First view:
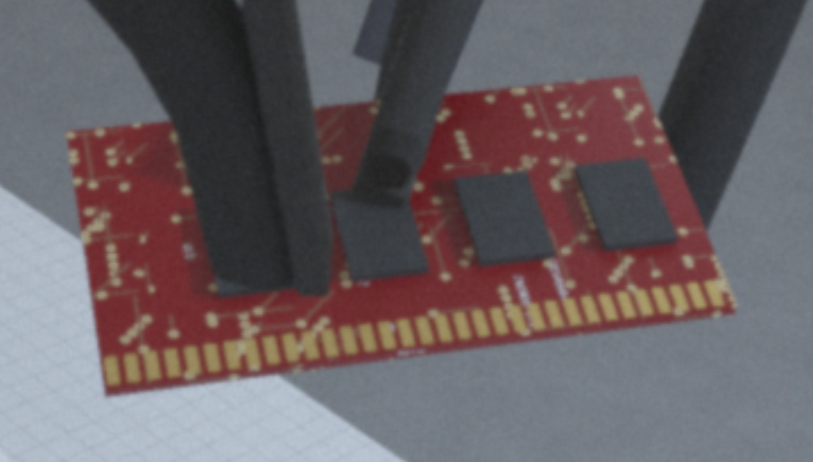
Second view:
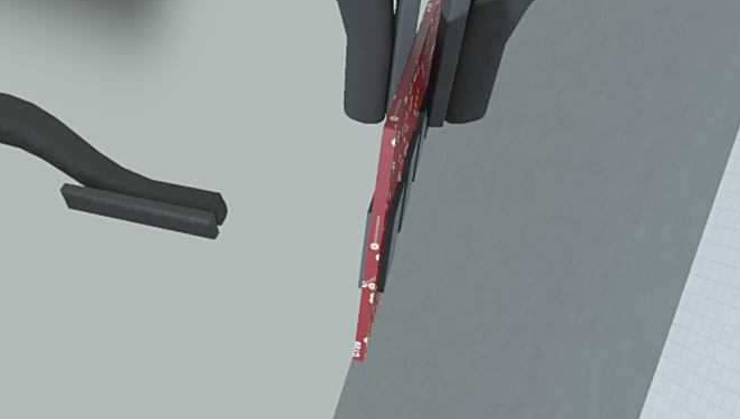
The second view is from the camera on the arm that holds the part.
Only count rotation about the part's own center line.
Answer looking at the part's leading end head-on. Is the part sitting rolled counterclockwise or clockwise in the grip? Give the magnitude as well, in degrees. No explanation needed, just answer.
14 degrees counterclockwise

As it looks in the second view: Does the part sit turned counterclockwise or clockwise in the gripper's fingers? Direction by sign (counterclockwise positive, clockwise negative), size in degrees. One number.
-14
